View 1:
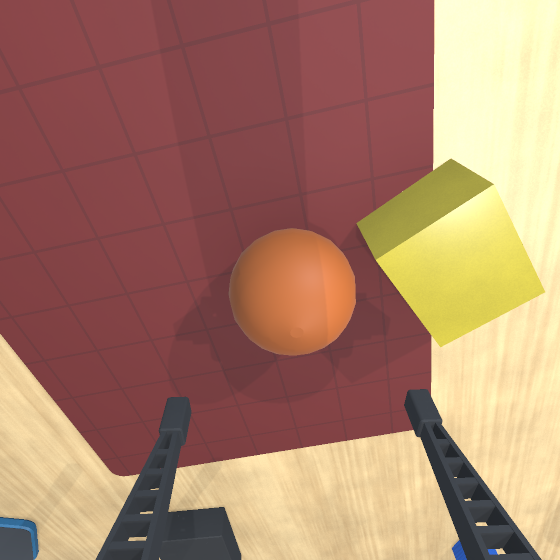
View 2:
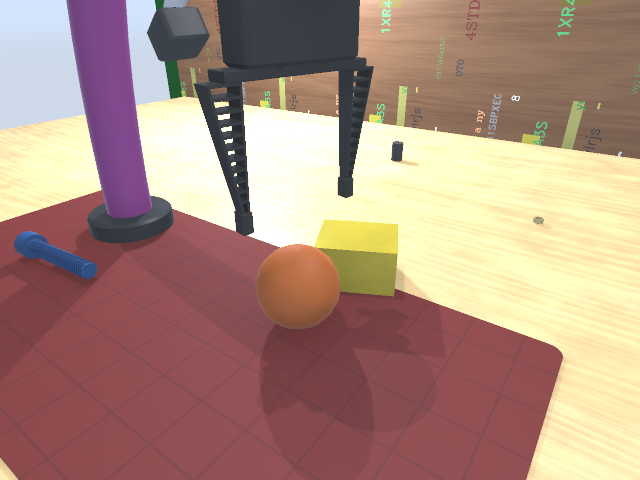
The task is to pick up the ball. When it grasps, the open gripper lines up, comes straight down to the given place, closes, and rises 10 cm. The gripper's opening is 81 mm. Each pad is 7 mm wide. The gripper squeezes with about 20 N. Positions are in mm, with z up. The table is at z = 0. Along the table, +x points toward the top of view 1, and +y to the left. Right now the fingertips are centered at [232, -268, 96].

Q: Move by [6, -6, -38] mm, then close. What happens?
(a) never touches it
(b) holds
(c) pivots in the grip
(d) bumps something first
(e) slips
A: e

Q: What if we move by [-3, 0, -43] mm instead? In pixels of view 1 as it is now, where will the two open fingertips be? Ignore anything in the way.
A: [206, 335] and [375, 330]

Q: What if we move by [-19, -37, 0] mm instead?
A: [289, 433] and [486, 426]

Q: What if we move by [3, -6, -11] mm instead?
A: [210, 375] and [413, 368]

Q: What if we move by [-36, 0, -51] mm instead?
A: [214, 372] and [363, 367]

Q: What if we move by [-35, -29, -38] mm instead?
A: [269, 388] and [425, 383]

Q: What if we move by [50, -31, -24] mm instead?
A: [271, 253] and [493, 249]

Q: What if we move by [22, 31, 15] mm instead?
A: [70, 401] and [334, 392]

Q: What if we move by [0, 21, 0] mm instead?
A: [134, 406] and [351, 399]
